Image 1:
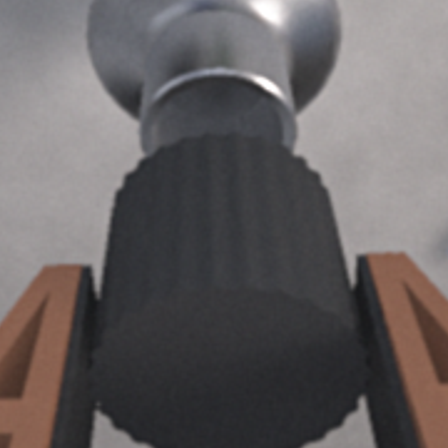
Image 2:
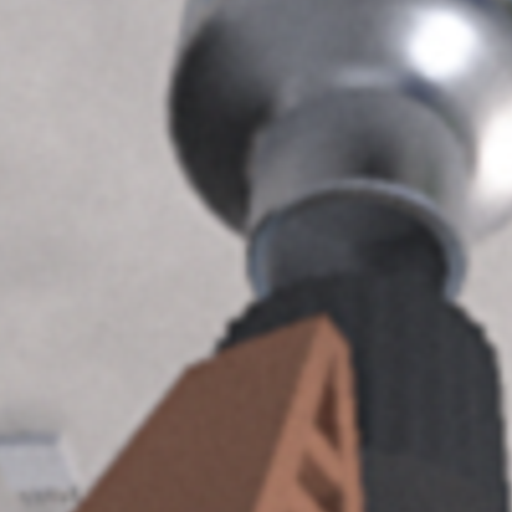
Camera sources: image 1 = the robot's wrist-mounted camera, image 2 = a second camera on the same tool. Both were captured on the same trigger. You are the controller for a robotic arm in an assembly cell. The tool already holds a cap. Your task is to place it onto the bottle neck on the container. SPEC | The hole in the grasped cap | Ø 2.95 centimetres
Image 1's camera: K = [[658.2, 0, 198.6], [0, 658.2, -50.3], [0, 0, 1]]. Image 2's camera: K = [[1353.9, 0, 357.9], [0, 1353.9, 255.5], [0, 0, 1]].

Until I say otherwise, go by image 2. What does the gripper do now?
It's lined up and straight, so guide it straight on.
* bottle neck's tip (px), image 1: (218, 136)
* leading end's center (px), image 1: (221, 218)
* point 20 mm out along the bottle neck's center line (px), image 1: (221, 227)
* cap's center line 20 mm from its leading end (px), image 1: (227, 345)
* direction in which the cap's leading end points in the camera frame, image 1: [0.00, -0.43, 0.90]
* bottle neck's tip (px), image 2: (357, 271)
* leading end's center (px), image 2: (355, 379)
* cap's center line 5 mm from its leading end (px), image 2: (354, 411)
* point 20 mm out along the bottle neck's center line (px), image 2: (353, 388)
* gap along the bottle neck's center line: 19 mm
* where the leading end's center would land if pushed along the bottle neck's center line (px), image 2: (359, 270)
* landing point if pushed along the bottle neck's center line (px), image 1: (218, 135)
